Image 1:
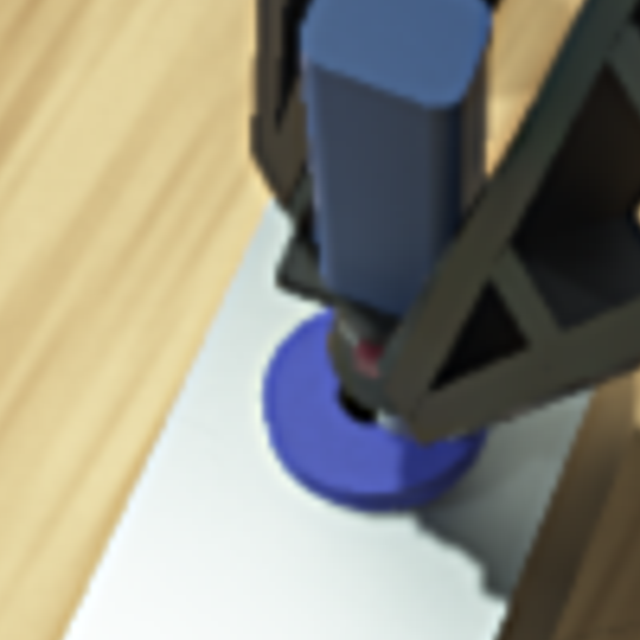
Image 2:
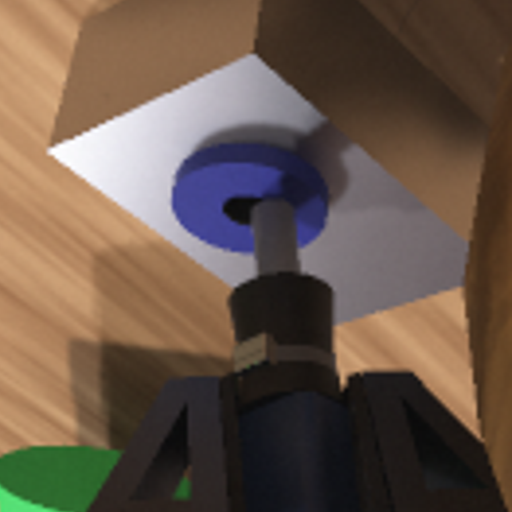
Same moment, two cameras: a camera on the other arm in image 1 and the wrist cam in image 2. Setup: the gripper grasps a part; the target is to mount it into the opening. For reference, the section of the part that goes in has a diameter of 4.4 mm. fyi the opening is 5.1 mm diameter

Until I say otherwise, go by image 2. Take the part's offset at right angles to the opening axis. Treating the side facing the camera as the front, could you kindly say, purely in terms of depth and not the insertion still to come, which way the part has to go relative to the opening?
Toward the back

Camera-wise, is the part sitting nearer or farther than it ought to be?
nearer

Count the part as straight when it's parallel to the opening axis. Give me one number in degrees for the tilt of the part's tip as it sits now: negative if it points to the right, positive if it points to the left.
+10°

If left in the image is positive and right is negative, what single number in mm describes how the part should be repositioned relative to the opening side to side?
+2 mm

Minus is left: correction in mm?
-2 mm
